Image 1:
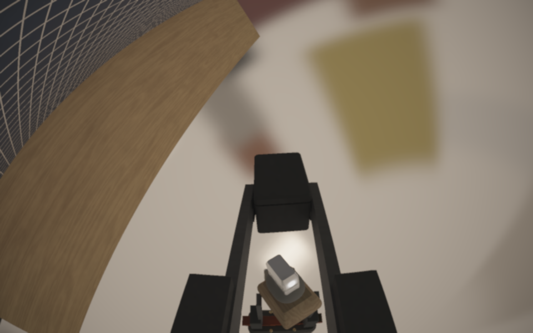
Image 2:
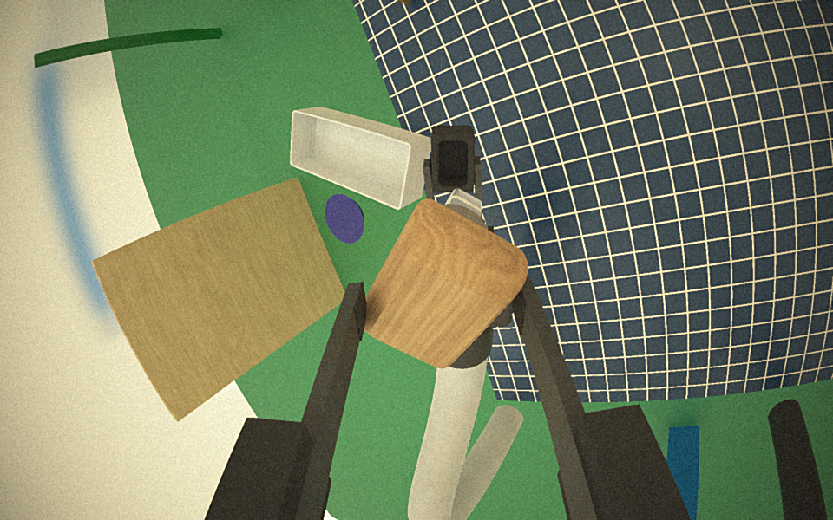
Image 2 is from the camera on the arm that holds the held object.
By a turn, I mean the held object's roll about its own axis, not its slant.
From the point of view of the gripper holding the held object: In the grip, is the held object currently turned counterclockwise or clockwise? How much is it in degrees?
30° clockwise
